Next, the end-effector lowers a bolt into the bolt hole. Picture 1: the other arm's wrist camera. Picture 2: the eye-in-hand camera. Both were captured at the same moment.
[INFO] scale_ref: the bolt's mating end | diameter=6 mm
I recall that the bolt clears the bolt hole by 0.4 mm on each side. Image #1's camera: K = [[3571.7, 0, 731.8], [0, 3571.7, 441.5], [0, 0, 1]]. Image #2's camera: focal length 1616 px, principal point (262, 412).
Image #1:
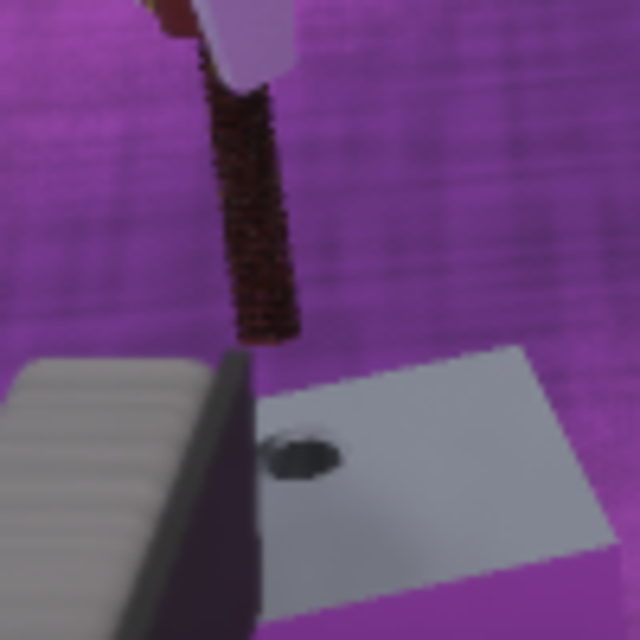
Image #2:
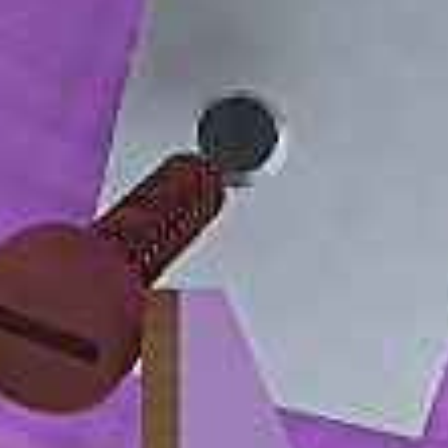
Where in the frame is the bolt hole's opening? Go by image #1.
(301, 452)
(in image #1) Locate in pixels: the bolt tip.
(269, 337)
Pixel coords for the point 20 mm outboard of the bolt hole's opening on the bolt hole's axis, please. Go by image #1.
(274, 260)
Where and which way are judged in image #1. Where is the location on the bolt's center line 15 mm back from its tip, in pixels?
(247, 172)
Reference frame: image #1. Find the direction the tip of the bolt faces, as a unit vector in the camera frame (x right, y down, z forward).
[0.09, 0.94, 0.32]
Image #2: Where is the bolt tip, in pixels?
(191, 188)
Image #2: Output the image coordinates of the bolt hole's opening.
(237, 139)
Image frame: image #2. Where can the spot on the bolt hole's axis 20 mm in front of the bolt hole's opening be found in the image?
(233, 239)
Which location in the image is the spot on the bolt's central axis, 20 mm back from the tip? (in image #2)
(106, 269)
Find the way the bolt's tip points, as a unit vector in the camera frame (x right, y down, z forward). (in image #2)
[0.25, -0.39, 0.89]
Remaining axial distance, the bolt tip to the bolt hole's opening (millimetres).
10.4 mm
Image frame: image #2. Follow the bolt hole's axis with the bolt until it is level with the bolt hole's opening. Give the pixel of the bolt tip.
(196, 140)
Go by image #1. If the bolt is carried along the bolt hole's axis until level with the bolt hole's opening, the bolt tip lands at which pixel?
(284, 435)
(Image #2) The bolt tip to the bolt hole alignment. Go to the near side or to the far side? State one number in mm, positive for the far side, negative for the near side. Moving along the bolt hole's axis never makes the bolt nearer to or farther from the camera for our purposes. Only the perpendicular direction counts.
-0.3
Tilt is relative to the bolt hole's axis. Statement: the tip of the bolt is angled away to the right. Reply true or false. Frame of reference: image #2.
true
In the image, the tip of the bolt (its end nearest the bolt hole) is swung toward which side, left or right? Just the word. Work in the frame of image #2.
right
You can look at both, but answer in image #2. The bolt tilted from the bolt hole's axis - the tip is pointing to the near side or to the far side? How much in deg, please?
5° to the far side
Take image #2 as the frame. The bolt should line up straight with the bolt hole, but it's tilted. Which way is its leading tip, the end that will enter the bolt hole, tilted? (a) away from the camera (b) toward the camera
a
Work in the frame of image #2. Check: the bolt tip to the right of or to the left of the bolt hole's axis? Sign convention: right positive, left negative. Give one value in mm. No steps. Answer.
-3.4
